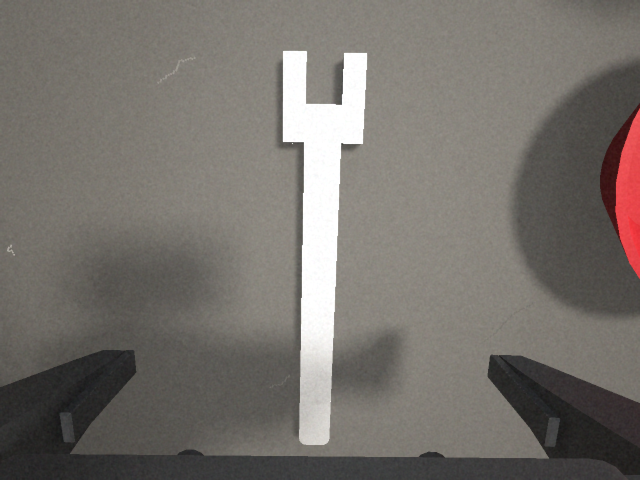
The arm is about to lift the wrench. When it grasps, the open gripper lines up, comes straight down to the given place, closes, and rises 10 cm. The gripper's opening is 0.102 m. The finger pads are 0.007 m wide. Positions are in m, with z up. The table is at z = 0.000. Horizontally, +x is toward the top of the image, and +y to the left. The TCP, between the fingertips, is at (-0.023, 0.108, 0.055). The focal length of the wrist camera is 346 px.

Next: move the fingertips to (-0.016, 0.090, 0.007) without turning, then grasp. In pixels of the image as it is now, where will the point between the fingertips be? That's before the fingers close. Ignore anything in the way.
(355, 286)

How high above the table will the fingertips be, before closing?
0.007 m

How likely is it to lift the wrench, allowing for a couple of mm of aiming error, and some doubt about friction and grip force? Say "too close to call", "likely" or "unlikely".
too close to call
